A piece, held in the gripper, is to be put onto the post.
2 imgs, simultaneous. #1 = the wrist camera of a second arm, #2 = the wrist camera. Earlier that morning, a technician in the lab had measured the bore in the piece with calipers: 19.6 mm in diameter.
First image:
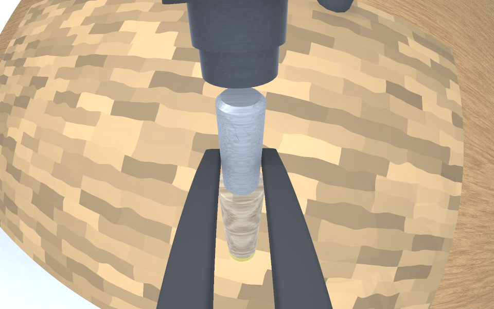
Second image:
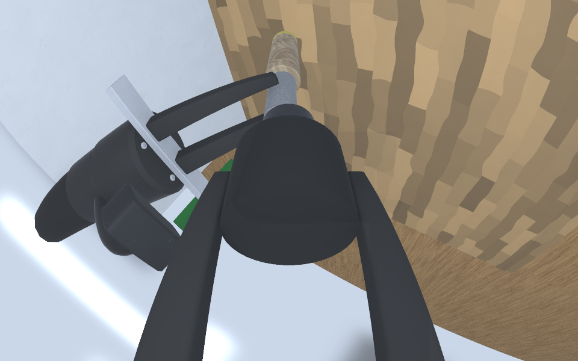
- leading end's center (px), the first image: (239, 71)
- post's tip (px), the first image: (240, 95)
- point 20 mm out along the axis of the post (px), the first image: (240, 43)
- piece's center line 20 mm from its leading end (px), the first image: (237, 17)
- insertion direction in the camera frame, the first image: [-0.02, 0.69, 0.72]
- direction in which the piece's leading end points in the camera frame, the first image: [0.02, 0.70, 0.71]
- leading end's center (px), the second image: (288, 127)
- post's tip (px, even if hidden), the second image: (280, 122)
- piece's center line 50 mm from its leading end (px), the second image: (289, 200)
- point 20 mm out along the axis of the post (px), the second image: (279, 145)
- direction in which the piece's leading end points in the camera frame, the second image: [-0.01, -0.70, 0.72]
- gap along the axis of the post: 0.76 cm
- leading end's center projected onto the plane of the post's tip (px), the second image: (288, 119)
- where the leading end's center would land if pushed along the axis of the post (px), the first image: (239, 89)
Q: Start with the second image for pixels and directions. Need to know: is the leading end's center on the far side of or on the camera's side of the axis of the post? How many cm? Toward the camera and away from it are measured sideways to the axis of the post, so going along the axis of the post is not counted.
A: camera's side, 0.22 cm
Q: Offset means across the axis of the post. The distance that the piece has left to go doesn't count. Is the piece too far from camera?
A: No
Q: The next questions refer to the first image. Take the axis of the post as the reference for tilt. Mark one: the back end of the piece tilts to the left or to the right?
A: left
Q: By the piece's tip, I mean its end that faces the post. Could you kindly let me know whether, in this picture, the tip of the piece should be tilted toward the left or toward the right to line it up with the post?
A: The tip should be tilted toward the left.
